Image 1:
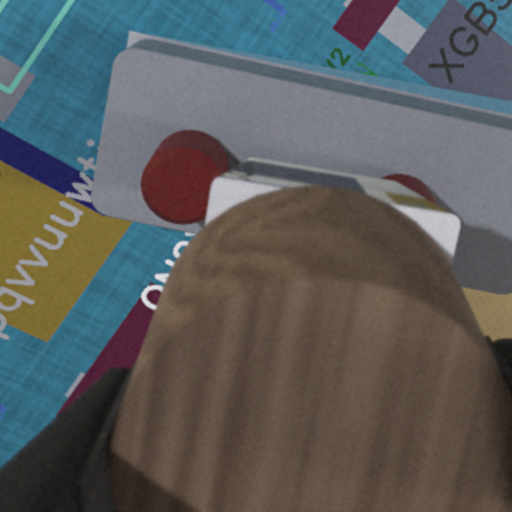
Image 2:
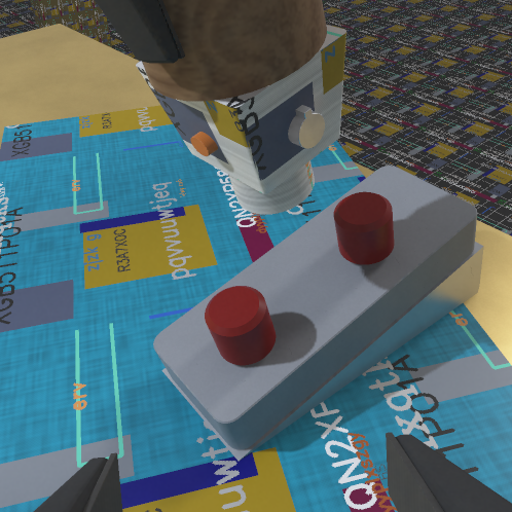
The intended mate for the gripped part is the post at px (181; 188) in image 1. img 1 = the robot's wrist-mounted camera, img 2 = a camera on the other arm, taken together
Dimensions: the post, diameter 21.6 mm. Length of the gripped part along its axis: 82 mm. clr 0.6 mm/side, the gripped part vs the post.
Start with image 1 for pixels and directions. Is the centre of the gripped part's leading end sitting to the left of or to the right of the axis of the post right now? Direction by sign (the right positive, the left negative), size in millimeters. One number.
31.5
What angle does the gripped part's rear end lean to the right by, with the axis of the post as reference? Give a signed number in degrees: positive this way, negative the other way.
-1
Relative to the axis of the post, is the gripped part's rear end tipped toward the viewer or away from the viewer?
Toward
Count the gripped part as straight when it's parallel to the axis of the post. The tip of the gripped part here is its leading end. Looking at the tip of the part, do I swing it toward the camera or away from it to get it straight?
Toward
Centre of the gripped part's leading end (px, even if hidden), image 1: [306, 227]
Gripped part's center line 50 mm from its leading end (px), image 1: [312, 336]
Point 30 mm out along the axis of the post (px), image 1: [161, 233]
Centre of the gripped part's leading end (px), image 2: [275, 187]
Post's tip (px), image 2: [233, 306]
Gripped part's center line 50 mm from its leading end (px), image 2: [234, 46]
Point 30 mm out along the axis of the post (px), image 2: [210, 246]
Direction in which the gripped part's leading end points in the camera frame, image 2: [0.24, 0.67, 0.70]
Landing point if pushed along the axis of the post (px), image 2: [289, 244]
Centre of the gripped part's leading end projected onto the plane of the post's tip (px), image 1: [304, 187]
